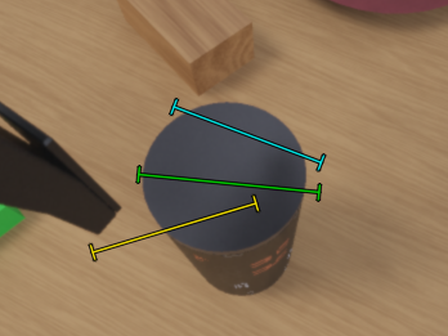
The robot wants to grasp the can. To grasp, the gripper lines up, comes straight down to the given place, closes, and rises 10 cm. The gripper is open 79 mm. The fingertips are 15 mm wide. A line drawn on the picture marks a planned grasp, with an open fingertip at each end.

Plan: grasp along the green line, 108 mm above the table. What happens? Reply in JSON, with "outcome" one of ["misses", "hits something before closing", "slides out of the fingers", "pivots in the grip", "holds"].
{"outcome": "holds"}
